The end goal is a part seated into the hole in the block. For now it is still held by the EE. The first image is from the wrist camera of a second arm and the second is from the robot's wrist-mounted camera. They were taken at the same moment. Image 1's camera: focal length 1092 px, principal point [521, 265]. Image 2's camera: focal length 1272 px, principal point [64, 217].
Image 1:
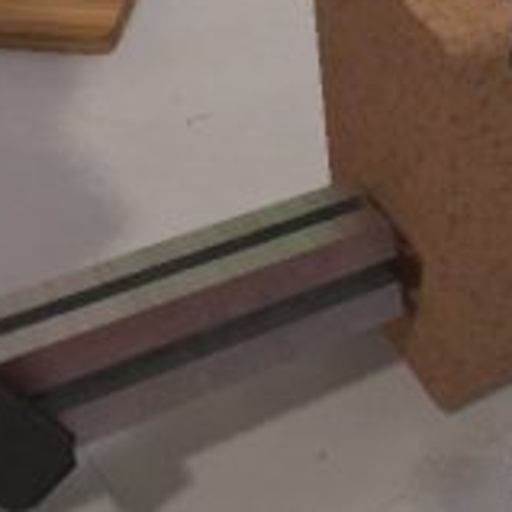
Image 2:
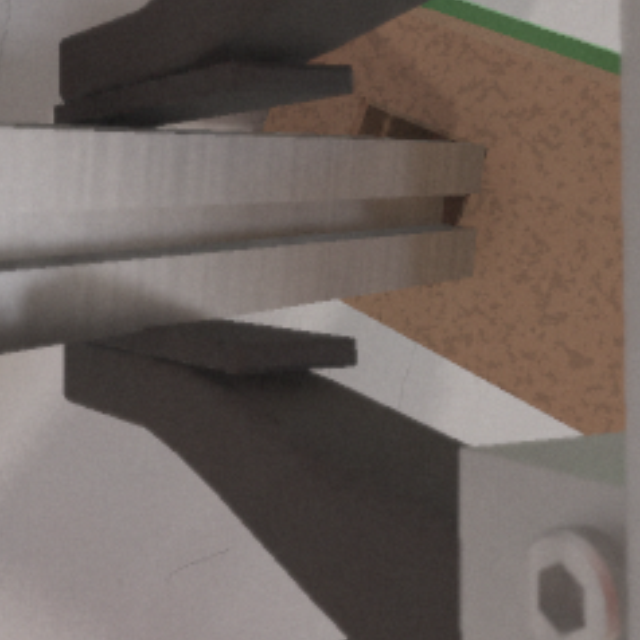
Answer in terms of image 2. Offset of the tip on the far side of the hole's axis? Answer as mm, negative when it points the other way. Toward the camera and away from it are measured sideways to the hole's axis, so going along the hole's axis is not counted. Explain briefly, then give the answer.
Image 2: tip at [416, 204], hole at [396, 190]
Image 1: tip at [372, 247], hole at [392, 261]
Let g be the gap along the axis, d the offset away from image 2's camera, and s the offset downward in image 2
s ≈ 1.6 mm
In image 2 it looks -2.2 mm out along the axis: 0.48 g + 0.88 d - 0.01 s = -2.2
In image 1 it looks 1.8 mm out along the axis: 0.95 g + 0.14 d - 0.27 s = 1.8
Solving: g = 3.0 mm, d = -4.1 mm
Answer: -4.1
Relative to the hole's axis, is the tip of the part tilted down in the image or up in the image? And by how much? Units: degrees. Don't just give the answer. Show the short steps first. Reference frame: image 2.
Tip at [416, 204]
50 mm back along its center line: [162, 217]
If it were straight, that would be at [139, 207]
The difference has a component of 10.2 px down in the image
At about 11.53 px/mm, that's 10.2 / 11.53 = 0.9 mm
Its tail end leans asin(0.9 / 50) = 1° that way, so its tip points up in the image
Answer: up, 1°
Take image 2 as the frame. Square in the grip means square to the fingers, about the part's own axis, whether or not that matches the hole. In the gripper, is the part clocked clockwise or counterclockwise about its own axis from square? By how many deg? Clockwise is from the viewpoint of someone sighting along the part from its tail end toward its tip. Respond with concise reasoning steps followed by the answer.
Across its tip, its midline runs from [410, 268] to [421, 139]
Square in the fingers, that would run from [417, 269] to [414, 139]
So it's rolled about 7° clockwise
Answer: clockwise, 7°
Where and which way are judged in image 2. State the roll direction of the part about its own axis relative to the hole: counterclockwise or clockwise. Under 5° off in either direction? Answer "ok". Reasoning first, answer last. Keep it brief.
Across its tip, its midline runs from [410, 268] to [421, 139]
Matched to the hole, that would run from [393, 262] to [440, 144]
So it's rolled about 18° counterclockwise
Answer: counterclockwise
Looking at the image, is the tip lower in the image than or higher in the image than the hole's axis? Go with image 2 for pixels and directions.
lower
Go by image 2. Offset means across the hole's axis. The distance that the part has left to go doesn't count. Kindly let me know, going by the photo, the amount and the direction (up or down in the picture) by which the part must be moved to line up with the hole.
Up, 1.6 mm
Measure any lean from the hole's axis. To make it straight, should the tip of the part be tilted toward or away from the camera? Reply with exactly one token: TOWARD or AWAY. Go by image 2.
TOWARD
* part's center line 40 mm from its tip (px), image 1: [87, 353]
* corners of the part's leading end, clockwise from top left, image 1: [341, 181], [390, 220], [404, 314], [356, 270]
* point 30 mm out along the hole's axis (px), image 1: [195, 345]
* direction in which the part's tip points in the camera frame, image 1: [0.83, -0.34, 0.45]
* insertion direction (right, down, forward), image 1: [0.83, -0.38, 0.41]
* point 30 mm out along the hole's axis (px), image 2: [251, 189]
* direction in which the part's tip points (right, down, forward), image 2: [0.65, -0.03, 0.76]
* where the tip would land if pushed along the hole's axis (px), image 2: [428, 204]
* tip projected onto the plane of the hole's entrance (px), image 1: [391, 239]
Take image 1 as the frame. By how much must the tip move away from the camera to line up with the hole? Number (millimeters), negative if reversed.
3.4
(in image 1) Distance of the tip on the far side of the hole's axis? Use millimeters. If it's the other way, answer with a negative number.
-3.4
